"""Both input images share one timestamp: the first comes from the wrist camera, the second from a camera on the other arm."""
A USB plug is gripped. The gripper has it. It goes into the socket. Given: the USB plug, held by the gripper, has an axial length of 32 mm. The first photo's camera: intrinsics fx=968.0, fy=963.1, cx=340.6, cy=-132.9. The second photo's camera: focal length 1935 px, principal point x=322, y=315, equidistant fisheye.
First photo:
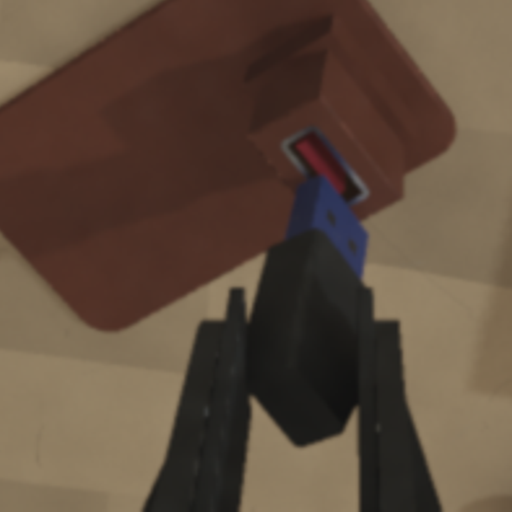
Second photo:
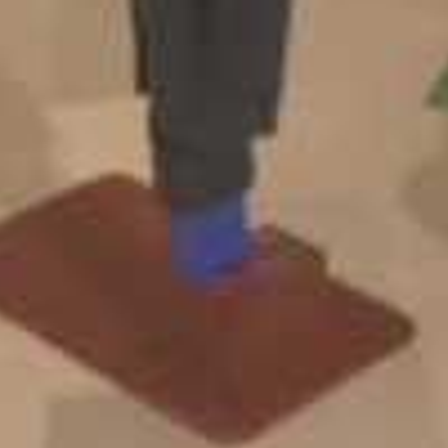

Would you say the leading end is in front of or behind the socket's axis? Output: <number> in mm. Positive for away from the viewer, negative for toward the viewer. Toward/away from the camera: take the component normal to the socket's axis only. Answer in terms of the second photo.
-2.1
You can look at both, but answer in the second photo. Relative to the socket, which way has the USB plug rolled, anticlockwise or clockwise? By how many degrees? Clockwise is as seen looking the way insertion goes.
3 deg clockwise
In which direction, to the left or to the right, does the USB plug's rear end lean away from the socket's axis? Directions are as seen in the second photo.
left
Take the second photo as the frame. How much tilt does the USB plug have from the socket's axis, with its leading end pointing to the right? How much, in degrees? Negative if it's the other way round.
4
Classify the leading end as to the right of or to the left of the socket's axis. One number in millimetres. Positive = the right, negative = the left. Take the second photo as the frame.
-6.1
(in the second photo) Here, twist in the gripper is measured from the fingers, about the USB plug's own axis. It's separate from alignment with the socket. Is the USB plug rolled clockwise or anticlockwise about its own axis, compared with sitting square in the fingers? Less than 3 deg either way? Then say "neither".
anticlockwise
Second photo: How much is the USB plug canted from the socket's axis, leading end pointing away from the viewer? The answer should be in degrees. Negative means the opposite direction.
-3
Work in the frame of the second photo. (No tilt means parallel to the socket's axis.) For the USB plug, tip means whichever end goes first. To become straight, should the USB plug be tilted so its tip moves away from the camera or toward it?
It should be tilted so its tip moves away from the camera.
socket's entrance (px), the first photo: x=325, y=169
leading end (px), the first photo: x=333, y=209
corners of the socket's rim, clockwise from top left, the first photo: x=285, y=145, x=313, y=129, x=364, y=193, x=336, y=208
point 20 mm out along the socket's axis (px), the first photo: x=310, y=270
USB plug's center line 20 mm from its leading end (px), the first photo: x=311, y=321
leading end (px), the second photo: x=212, y=264
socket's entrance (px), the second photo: x=252, y=258
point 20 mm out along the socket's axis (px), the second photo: x=250, y=143
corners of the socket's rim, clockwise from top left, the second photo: x=212, y=267, x=269, y=237, x=291, y=248, x=234, y=279
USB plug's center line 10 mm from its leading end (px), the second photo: x=207, y=206
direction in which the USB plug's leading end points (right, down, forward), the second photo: [0.06, 0.86, 0.51]
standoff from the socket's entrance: 0.3 mm
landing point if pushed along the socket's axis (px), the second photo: x=212, y=266
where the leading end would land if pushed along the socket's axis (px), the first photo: x=333, y=207
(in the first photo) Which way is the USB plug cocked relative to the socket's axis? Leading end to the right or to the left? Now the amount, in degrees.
3 deg right
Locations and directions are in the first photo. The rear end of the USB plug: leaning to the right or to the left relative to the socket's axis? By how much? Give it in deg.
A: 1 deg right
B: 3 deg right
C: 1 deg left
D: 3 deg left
D
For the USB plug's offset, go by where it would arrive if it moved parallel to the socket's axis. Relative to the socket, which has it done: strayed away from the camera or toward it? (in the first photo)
away
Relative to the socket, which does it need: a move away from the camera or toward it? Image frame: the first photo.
toward
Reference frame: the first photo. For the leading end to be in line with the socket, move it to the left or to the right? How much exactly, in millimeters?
1.9 mm left
